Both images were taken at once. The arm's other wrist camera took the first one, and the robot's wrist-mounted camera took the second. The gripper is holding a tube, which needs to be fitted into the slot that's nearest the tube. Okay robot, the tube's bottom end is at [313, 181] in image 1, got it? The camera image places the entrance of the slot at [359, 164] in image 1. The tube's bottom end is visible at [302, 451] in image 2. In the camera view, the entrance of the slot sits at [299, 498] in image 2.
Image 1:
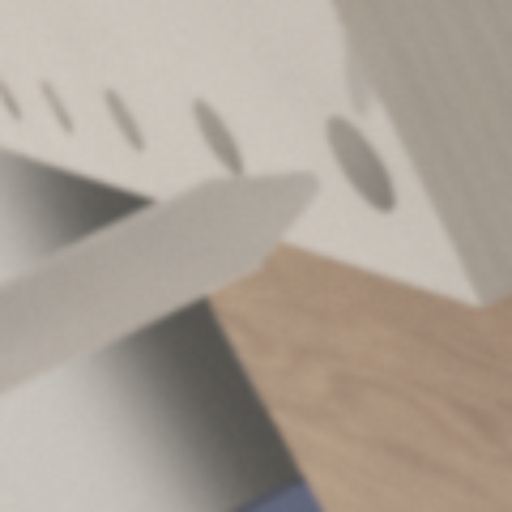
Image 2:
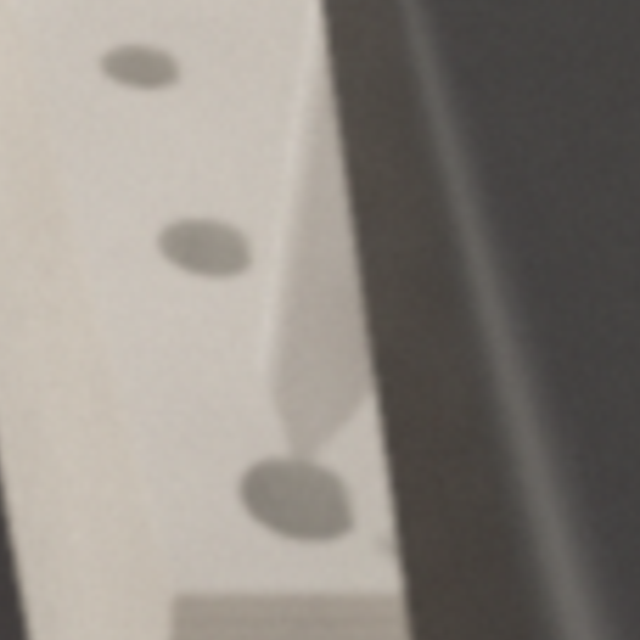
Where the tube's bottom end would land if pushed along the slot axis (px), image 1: [353, 160]
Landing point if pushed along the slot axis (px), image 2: [298, 489]
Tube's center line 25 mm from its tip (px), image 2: [339, 217]
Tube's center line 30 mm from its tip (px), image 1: [28, 325]
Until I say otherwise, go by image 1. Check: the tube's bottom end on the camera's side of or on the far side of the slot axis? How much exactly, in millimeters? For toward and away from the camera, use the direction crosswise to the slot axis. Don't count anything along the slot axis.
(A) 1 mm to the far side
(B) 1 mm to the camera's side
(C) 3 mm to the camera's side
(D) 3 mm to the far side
A
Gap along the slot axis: 4 mm
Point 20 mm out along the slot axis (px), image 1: [168, 266]
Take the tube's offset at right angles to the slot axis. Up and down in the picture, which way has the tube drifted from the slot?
Up
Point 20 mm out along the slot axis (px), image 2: [317, 309]
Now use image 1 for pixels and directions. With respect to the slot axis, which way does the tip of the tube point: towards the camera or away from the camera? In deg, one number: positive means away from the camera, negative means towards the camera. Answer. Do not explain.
+3
